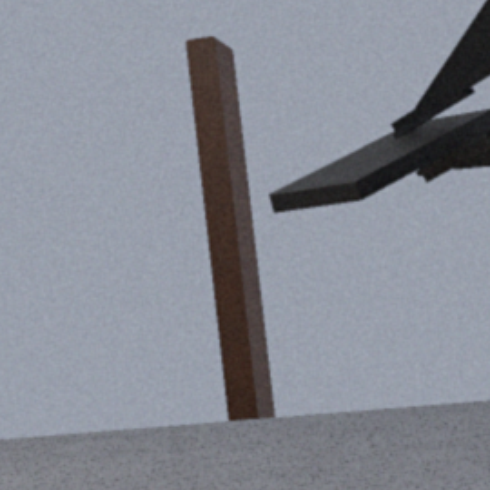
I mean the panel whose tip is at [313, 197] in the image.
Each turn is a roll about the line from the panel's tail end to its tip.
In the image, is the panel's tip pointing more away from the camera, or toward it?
Toward
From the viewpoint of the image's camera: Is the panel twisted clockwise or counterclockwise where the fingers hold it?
Clockwise
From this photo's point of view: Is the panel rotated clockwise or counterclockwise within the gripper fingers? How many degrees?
Clockwise, 18.6 deg
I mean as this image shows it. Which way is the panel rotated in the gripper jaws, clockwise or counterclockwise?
Clockwise
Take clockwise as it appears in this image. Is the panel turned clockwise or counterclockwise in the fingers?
Clockwise
